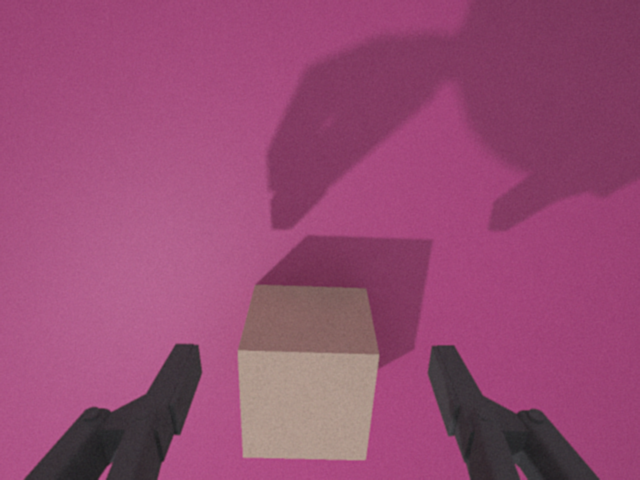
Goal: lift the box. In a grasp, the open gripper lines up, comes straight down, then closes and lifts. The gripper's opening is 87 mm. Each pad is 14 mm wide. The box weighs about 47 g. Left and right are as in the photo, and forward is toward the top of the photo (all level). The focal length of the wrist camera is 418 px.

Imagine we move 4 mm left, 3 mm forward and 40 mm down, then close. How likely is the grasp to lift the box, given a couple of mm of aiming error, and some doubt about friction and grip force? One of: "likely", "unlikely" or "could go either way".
unlikely

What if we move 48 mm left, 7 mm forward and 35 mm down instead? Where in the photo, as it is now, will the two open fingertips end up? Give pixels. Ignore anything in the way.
(112, 293) and (305, 294)

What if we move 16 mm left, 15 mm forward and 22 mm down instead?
(170, 293) and (380, 294)

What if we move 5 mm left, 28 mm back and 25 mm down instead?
(210, 369) and (397, 370)

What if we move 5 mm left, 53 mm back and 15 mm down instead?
(212, 424) and (398, 425)

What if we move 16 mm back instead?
(205, 389) and (424, 390)

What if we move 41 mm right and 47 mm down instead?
(310, 291) and (489, 292)
